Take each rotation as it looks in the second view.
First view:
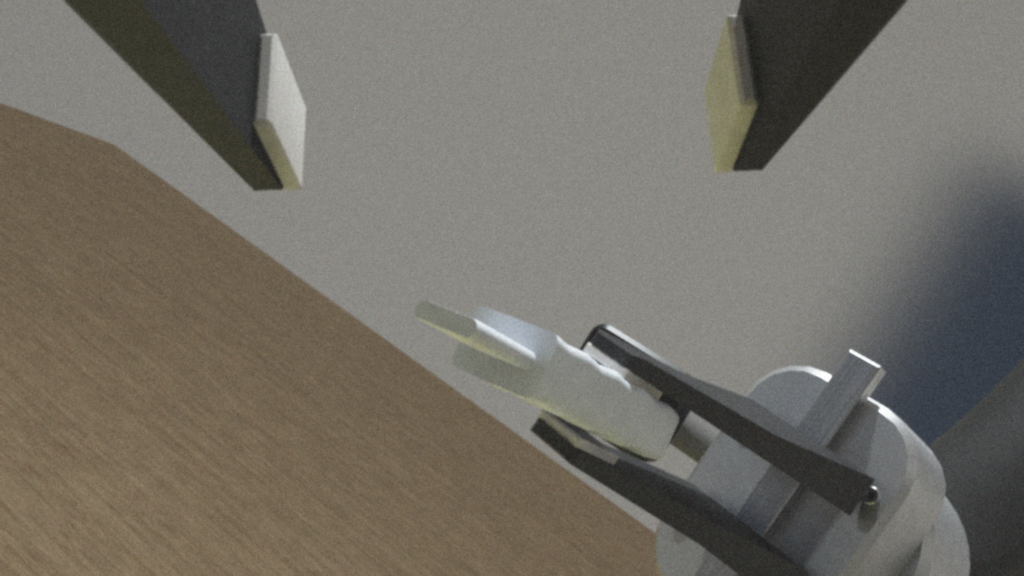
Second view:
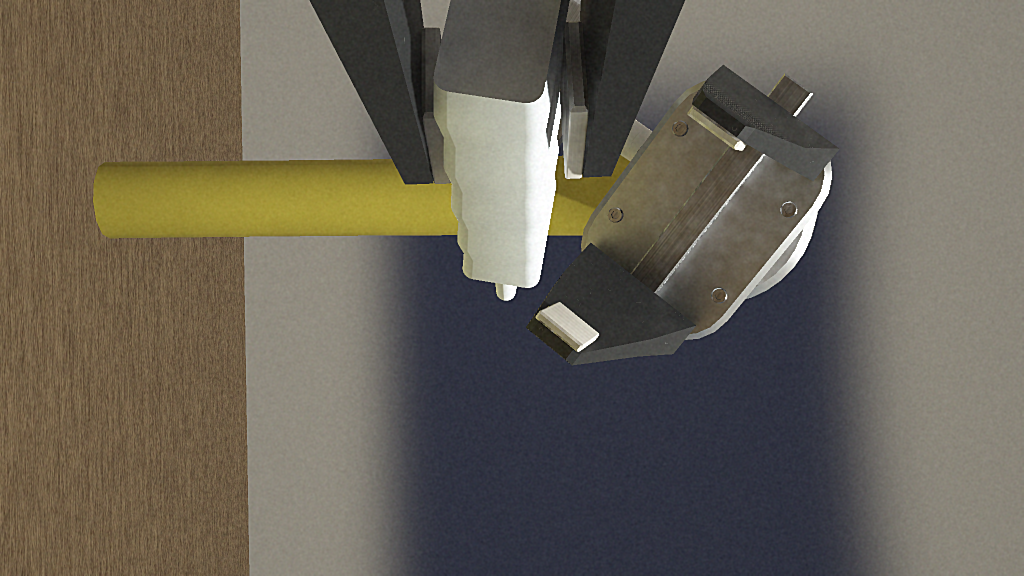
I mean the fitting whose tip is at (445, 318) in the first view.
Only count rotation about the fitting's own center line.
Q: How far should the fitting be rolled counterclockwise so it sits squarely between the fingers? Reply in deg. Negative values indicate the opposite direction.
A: +12
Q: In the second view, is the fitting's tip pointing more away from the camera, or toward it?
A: Away
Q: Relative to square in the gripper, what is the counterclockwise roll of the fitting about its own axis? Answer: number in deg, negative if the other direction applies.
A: -12
